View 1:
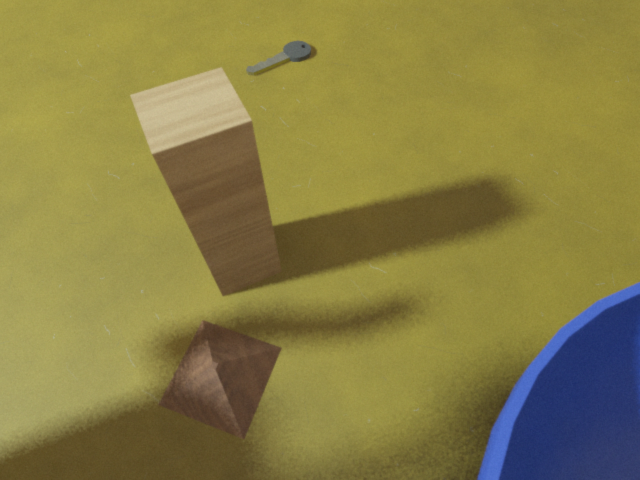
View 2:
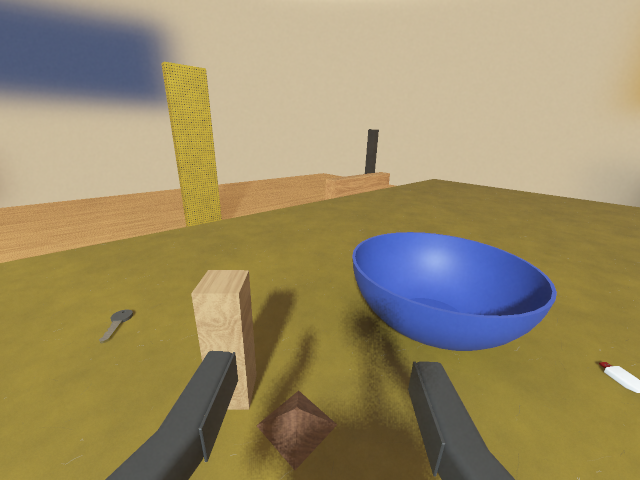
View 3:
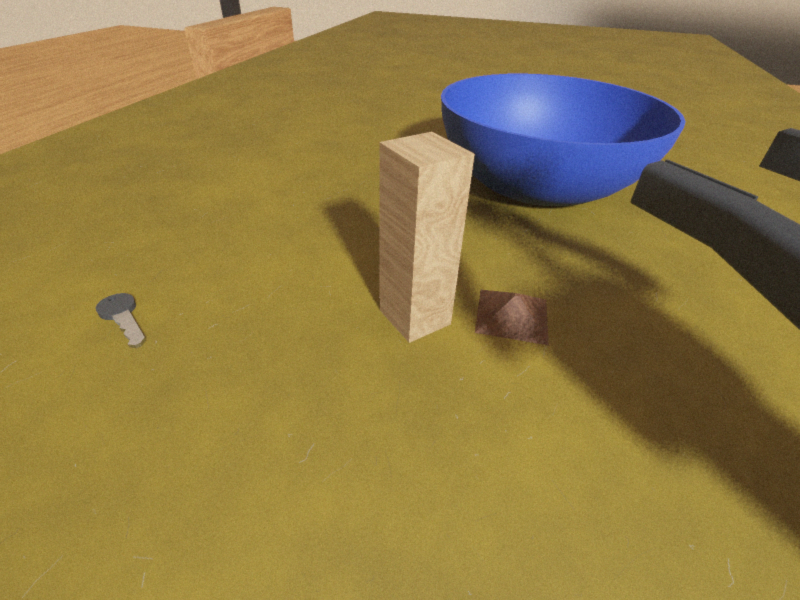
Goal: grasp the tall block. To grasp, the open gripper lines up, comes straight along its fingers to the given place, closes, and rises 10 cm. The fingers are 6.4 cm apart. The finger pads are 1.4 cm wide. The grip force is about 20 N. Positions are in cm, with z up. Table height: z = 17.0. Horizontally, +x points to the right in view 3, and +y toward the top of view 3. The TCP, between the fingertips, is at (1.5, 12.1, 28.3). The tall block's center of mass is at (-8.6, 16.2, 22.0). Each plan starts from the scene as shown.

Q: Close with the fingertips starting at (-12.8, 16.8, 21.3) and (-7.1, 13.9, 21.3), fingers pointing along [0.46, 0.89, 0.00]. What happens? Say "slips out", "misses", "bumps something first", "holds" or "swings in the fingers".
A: slips out

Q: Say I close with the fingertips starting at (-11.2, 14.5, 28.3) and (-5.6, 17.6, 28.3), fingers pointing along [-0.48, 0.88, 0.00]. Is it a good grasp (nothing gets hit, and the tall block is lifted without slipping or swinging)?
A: No

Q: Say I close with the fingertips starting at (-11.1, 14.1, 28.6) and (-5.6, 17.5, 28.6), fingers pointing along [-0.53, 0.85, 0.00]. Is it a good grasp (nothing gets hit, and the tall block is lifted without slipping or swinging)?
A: No.
